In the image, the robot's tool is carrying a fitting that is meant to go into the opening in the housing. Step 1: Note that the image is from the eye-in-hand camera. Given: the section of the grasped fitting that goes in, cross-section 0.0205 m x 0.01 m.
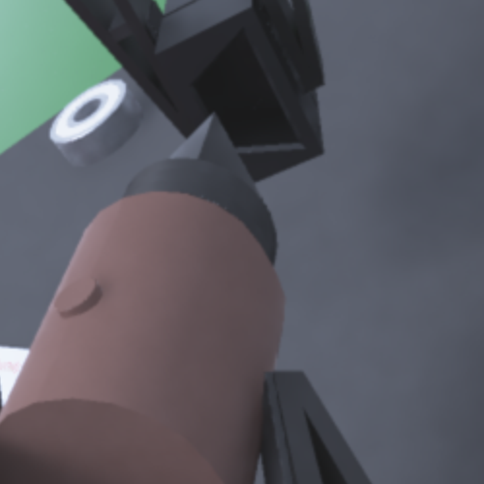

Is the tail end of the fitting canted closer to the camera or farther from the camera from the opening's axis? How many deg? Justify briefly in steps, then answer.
Tip at [217, 173]
50 mm back along its center line: [147, 392]
If it were straight, that would be at [204, 380]
The difference has a component of 17.9 px farther from the camera
At about 6.14 px/mm, that's 17.9 / 6.14 = 2.9 mm
Its tail end leans asin(2.9 / 50) = 3° that way, so its tip points closer to the camera
Answer: farther, 3°
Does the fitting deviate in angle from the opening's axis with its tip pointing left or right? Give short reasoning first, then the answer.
Tip at [217, 173]
50 mm back along its center line: [147, 392]
If it were straight, that would be at [204, 380]
The difference has a component of 56.5 px left
At about 8.25 px/mm, that's 56.5 / 8.25 = 6.8 mm
Its tail end leans asin(6.8 / 50) = 8° that way, so its tip points right
Answer: right
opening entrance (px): [241, 105]
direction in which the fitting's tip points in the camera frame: [0.24, -0.64, 0.73]
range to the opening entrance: 17.7 cm
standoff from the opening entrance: 24.3 mm
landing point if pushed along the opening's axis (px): [221, 107]
